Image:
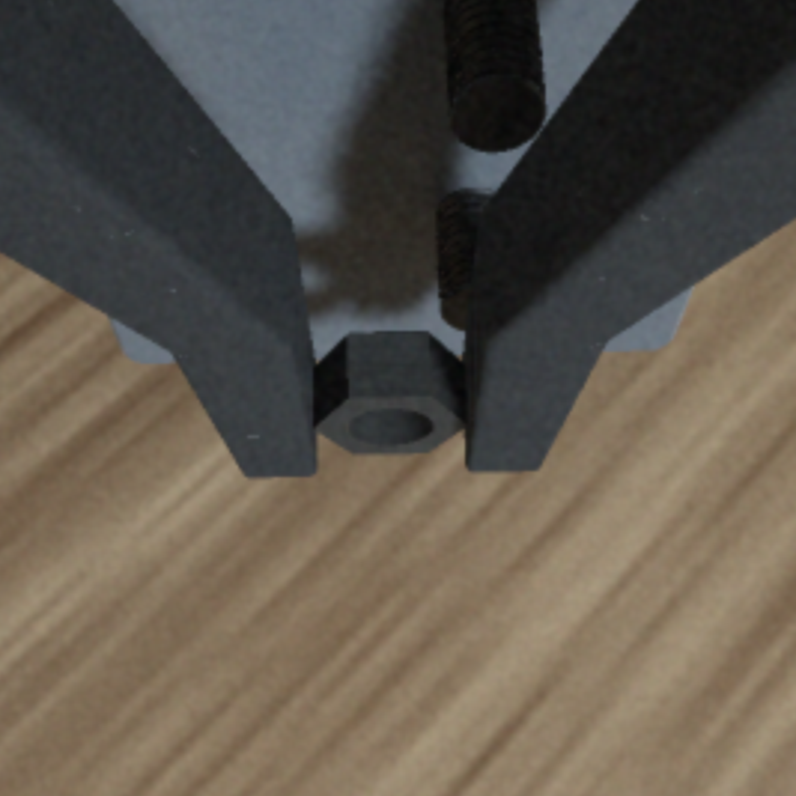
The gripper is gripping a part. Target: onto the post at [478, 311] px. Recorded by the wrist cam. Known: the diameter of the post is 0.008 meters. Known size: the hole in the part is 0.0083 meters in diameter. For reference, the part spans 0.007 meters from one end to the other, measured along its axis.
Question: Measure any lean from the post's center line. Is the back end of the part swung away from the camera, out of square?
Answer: Yes

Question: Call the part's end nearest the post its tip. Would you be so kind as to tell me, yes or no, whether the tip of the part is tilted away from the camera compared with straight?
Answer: No

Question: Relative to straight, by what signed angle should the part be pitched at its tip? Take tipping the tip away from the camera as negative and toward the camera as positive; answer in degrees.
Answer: -7°

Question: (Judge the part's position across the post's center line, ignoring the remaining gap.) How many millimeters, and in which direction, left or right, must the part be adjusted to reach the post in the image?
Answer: 9.0 mm, right

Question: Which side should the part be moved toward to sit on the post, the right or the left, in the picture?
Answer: right

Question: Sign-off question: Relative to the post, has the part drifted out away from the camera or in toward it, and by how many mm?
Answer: In toward the camera, 2.6 mm

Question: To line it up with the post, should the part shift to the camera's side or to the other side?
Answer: the other side
